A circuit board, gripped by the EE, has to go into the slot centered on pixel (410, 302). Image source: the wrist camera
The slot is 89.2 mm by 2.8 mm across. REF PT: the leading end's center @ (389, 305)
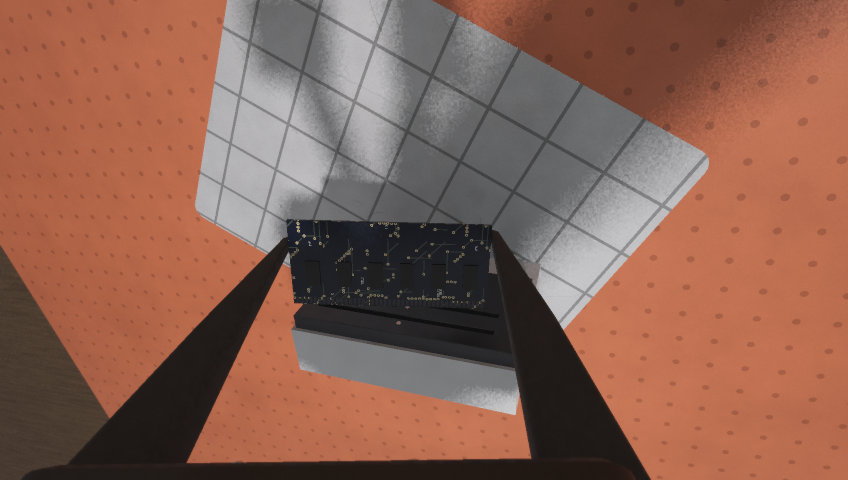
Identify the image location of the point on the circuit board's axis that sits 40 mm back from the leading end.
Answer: (389, 223)
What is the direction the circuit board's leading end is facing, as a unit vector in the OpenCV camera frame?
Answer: [-0.02, 0.92, 0.38]
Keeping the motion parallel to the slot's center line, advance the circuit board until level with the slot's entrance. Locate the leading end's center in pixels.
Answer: (392, 325)
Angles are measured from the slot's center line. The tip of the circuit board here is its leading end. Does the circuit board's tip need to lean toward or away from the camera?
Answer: It needs to lean away from the camera.
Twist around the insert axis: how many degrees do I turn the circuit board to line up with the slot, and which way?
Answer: 17°, clockwise
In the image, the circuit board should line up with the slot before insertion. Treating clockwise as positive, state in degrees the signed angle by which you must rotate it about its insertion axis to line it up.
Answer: +17°
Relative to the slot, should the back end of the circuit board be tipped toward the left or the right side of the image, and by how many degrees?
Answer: Toward the left side, 4 degrees
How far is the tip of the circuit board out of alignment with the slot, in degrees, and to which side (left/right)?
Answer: 4 degrees, left
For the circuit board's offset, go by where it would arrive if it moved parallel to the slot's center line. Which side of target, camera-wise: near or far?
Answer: Near.
